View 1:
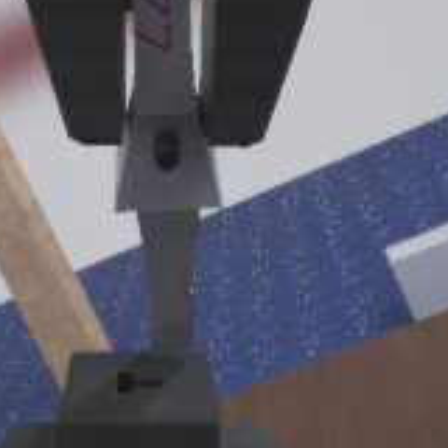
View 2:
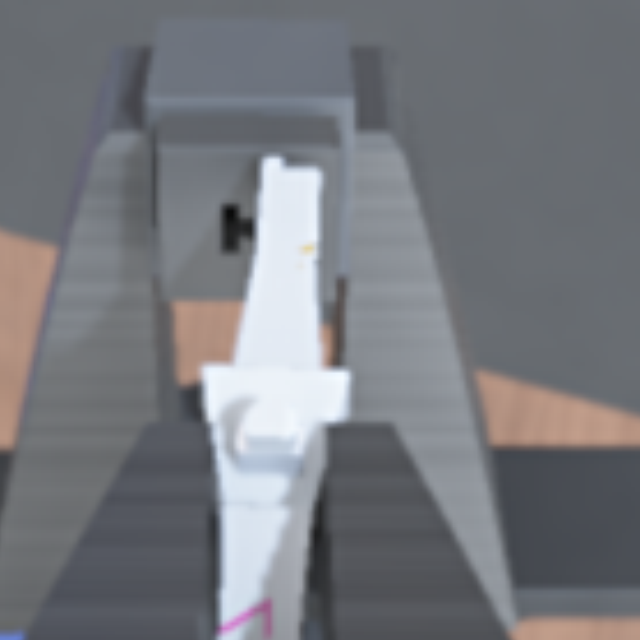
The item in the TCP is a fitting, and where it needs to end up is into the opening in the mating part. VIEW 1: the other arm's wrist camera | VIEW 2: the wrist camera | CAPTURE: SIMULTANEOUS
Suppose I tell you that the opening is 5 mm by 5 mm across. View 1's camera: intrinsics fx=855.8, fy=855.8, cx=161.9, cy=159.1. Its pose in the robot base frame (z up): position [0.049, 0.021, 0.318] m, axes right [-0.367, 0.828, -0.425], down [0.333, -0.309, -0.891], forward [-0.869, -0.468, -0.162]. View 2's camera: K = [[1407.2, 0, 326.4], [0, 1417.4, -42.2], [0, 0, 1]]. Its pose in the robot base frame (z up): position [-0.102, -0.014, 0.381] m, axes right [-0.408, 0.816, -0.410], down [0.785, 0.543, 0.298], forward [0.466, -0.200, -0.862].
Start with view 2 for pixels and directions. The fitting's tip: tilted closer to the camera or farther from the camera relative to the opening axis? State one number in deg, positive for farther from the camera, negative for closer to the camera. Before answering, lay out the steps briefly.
If it were straight, the fitting would be seen about 31° from end-on
It's seen about 50° from end-on
Its rear end leans 50 - 31 = 19° farther from the camera, so its tip points closer to the camera
So: -19
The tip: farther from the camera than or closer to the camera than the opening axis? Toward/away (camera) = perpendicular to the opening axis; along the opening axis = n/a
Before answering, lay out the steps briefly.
View 2: tip at [291, 175], opening at [248, 229]
View 1: tip at [172, 344], opening at [139, 382]
Let g be the gap along the axis, d the offset away from view 2's camera, and s the offset to the right in view 2
s ≈ 3.8 mm
In view 2 it looks -4.6 mm out along the axis: 0.54 g + 0.84 d - 0.02 s = -4.6
In view 1 it looks 4.2 mm out along the axis: 0.89 g - 0.45 d = 4.2
Solving: g = 1.5 mm, d = -6.4 mm
So: Closer
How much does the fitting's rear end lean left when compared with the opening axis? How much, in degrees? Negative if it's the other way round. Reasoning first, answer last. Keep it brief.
Tip at [291, 175]
30 mm back along its center line: [270, 507]
If it were straight, that would be at [295, 410]
The difference has a component of 23.5 px left
At about 14.61 px/mm, that's 23.5 / 14.61 = 1.6 mm
Its rear end leans asin(1.6 / 30) = 3° that way, so its tip points right
So: 3
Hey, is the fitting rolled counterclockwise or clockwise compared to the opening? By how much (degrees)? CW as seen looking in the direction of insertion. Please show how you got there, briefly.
Across its tip, its midline runs from [264, 174] to [319, 176]
Matched to the opening, that would run from [264, 174] to [319, 176]
So it's rolled about 0°
So: 0°
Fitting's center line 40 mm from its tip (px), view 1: [161, 17]
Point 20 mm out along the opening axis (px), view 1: [141, 202]
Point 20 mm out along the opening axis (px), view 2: [242, 376]
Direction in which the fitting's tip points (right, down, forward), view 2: [0.03, -0.66, 0.75]
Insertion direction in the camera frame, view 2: [-0.03, -0.38, 0.93]
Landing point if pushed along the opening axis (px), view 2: [291, 166]
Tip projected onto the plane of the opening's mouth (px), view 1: [172, 356]
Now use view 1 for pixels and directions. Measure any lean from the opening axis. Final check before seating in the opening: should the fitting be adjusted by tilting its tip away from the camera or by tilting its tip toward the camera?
It should be adjusted by tilting its tip 19° toward the camera.
